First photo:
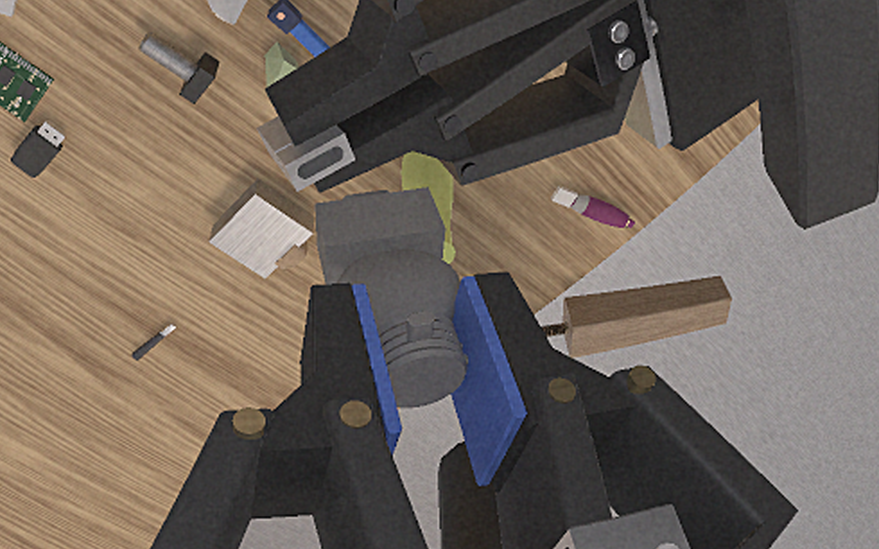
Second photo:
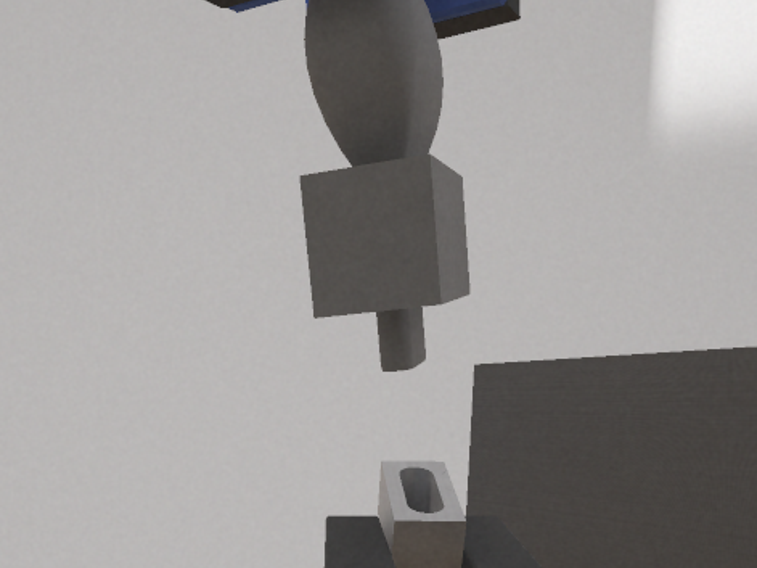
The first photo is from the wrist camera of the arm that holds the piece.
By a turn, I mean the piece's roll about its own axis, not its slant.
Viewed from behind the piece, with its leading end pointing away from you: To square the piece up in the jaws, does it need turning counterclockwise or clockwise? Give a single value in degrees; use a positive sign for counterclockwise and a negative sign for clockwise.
-7.3

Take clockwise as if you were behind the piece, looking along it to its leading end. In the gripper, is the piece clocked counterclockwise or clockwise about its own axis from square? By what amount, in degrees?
Counterclockwise, 7.3°

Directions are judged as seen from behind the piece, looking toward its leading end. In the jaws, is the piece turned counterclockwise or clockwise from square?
Counterclockwise
